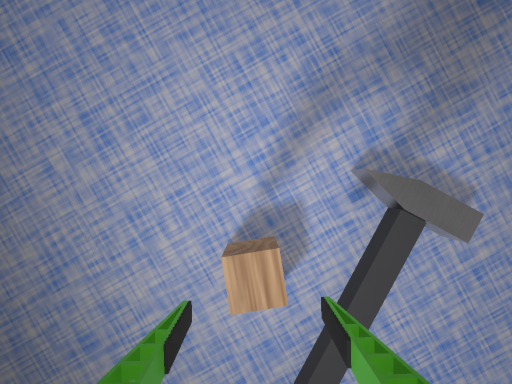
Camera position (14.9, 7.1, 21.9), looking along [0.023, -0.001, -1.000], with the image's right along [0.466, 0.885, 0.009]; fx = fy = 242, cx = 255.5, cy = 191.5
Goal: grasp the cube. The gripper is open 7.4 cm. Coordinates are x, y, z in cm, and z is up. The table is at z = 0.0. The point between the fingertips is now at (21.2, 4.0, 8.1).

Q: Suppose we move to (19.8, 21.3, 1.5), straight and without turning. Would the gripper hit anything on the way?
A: Yes.
